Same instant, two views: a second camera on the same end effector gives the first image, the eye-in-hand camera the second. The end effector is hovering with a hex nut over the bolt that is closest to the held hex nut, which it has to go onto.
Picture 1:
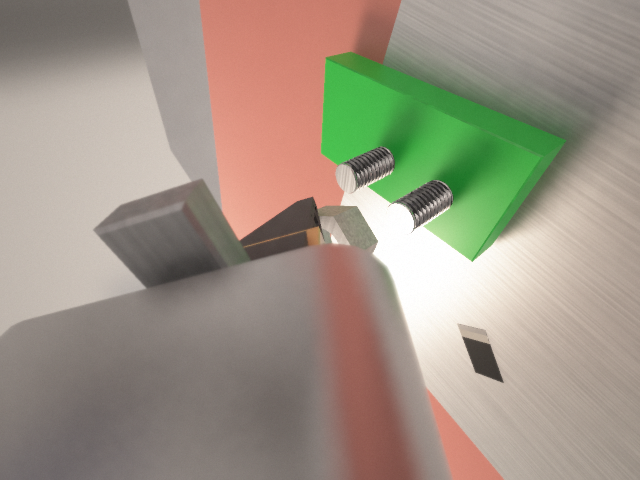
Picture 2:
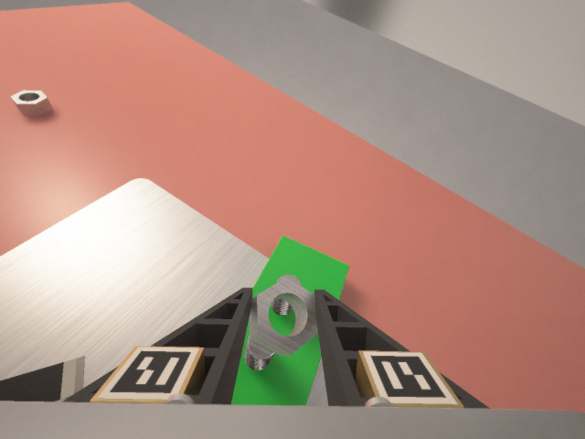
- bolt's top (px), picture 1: (399, 219)
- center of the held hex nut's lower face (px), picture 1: (346, 237)
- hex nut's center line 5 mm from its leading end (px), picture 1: (338, 241)
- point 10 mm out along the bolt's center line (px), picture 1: (383, 229)
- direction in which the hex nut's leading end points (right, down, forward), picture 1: [0.67, -0.34, 0.66]
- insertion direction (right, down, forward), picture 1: [0.78, -0.44, 0.44]
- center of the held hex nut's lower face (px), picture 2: (278, 318)
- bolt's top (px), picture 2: (262, 342)
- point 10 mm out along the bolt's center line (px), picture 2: (264, 336)
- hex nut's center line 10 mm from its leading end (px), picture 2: (285, 315)
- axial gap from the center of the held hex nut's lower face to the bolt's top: 2.73 cm
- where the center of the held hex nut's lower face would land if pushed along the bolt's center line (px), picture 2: (270, 336)
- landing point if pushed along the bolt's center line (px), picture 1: (393, 209)
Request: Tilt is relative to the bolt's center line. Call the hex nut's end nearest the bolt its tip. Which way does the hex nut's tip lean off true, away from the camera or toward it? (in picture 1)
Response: Away
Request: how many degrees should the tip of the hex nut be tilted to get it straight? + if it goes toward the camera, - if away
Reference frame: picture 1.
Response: +15°
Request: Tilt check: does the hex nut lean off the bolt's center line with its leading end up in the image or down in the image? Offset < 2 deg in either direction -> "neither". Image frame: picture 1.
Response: neither
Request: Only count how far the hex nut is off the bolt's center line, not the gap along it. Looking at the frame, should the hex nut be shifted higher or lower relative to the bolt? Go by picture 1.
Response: Lower
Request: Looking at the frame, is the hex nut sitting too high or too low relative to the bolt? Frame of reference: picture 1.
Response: Too high
